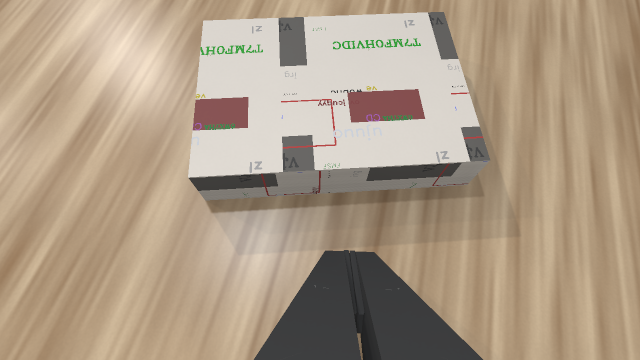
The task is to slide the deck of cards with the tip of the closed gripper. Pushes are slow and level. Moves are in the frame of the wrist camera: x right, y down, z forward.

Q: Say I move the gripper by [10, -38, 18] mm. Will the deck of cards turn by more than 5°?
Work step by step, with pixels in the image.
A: The push goes from [348, 258] to [373, 143].
In the image, it goes mostly up.
The center of mass is at [331, 100].
The push's line passes right of the center of mass.
Pushing up, right of the center of mass, turns it counterclockwise.
Answer: Yes.
